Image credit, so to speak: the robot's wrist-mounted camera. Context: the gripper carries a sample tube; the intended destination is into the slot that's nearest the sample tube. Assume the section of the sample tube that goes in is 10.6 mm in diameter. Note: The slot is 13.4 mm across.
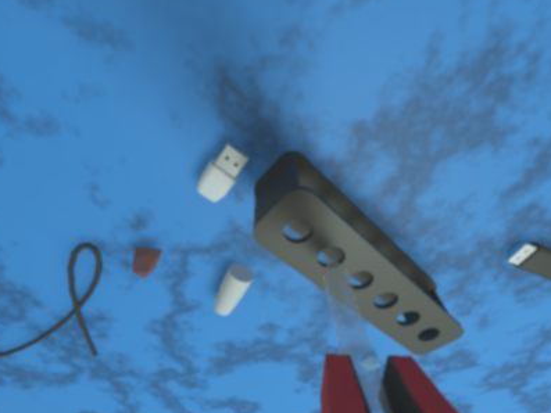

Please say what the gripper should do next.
Shift the sample tube 1.0 mm further from the camera. Then guide it straight in.
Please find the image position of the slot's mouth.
(331,257)
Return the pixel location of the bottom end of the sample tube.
(331,261)
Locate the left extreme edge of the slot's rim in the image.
(318,261)
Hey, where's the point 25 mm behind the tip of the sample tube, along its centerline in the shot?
(341,299)
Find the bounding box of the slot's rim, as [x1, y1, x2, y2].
[317, 246, 345, 268]
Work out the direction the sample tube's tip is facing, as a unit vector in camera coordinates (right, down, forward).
[-0.02, -0.66, 0.75]
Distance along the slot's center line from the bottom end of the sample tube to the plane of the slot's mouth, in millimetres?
3.6 mm
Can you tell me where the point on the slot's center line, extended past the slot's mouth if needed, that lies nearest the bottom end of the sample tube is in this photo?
(332,262)
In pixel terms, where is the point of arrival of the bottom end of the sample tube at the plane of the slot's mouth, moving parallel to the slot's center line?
(330,256)
